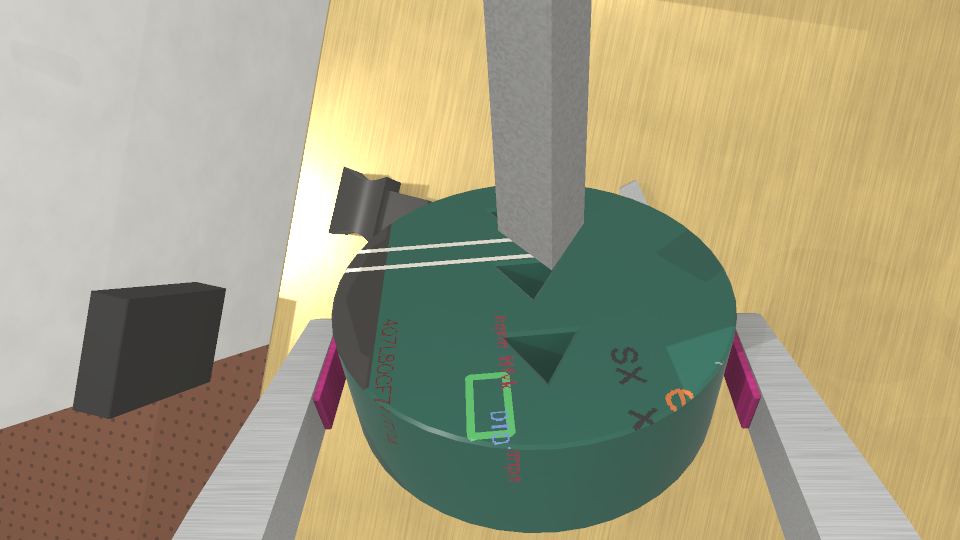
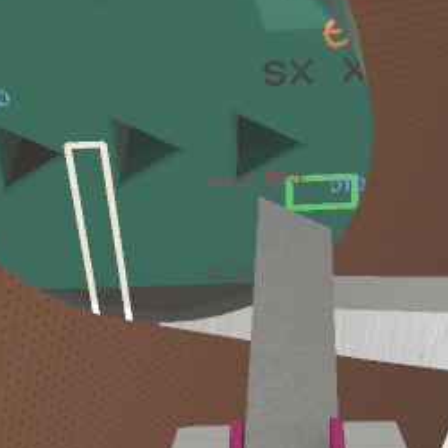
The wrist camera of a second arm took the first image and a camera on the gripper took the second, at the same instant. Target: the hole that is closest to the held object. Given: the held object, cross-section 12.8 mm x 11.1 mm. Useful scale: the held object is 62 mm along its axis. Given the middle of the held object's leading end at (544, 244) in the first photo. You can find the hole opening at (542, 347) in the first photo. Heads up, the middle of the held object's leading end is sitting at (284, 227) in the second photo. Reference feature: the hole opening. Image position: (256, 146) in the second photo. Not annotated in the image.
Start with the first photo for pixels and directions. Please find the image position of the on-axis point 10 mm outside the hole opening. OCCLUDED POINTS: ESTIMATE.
(541, 305)
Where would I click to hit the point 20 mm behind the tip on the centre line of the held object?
(542, 110)
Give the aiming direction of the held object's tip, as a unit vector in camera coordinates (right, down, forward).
[0.06, 0.81, 0.59]
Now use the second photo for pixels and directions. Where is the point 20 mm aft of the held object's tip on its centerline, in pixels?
(282, 306)
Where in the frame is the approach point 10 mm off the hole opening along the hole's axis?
(256, 176)
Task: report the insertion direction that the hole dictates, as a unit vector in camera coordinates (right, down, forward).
[0.04, -0.65, 0.76]
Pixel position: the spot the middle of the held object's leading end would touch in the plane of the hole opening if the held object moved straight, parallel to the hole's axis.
(281, 146)
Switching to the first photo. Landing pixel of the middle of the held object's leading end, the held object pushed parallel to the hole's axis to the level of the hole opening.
(544, 365)
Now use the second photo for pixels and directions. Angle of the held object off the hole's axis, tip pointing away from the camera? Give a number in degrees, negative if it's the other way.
0
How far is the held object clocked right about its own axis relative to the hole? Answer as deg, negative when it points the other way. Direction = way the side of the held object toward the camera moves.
0
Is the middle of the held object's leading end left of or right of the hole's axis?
right
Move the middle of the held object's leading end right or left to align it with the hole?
left
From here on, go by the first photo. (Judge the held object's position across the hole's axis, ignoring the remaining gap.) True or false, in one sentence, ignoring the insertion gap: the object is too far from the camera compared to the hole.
False, it is not too far from the camera.
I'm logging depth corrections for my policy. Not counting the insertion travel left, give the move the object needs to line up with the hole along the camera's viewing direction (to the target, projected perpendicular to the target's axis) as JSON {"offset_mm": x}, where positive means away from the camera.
{"offset_mm": 4.3}
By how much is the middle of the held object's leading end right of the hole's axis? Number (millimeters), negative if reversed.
0.4
